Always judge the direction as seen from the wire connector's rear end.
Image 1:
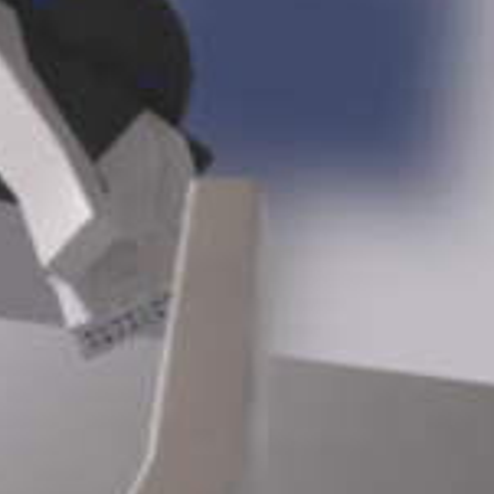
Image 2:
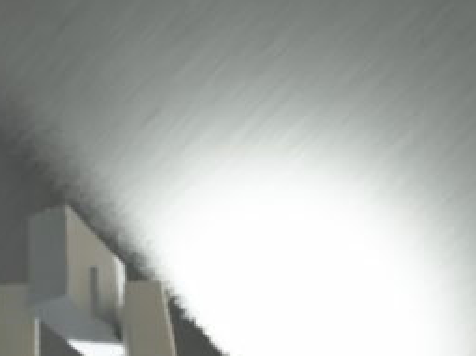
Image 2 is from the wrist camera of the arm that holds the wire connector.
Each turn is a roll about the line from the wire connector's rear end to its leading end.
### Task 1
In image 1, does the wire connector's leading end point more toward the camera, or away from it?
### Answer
Toward
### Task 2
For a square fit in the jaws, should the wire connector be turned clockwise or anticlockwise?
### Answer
Clockwise
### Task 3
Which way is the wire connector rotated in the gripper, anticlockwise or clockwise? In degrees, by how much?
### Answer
Anticlockwise, 28 degrees
